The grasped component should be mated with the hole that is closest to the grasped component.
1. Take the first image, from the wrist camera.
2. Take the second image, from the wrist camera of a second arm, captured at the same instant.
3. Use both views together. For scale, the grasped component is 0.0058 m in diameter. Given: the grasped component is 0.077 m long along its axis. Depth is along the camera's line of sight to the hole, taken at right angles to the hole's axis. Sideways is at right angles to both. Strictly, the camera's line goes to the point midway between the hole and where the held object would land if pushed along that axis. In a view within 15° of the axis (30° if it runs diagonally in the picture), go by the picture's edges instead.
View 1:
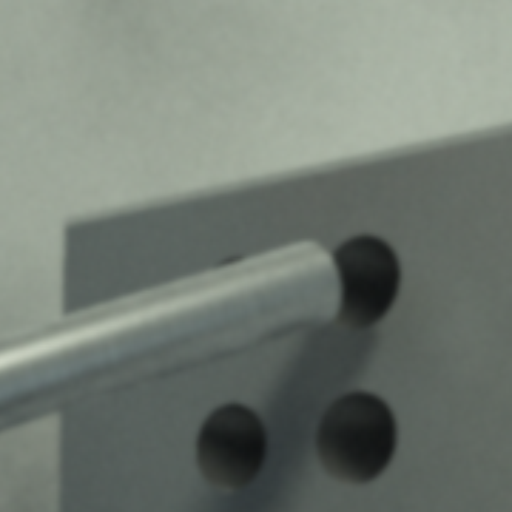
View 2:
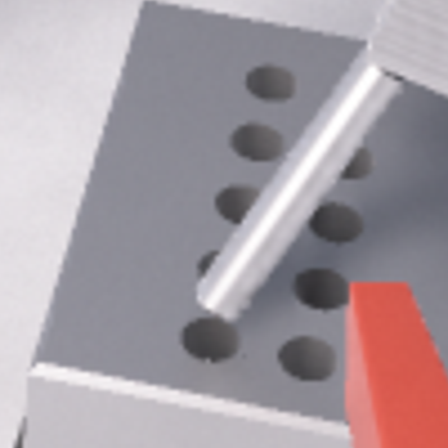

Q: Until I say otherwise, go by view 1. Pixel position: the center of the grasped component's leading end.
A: (321, 280)
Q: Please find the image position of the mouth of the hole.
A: (359, 282)
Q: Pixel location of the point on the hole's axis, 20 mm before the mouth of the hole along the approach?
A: (183, 232)
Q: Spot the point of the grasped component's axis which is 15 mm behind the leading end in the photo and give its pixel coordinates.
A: (136, 340)
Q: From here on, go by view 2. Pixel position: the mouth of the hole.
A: (210, 339)
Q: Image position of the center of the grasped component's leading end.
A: (215, 306)
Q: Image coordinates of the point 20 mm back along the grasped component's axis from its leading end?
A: (312, 166)
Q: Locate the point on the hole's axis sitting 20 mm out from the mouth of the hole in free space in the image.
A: (229, 213)
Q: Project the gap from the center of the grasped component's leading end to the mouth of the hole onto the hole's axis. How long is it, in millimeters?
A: 5 mm
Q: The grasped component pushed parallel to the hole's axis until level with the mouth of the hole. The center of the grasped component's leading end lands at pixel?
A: (210, 335)
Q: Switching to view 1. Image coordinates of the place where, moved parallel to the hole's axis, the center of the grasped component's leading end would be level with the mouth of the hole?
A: (360, 291)
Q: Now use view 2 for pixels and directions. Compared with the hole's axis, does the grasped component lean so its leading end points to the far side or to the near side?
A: near side
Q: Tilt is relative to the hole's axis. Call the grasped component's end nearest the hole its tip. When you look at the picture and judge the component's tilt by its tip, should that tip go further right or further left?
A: The tip should go further right.
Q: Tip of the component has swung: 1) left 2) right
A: 1
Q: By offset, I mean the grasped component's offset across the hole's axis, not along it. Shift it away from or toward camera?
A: Toward
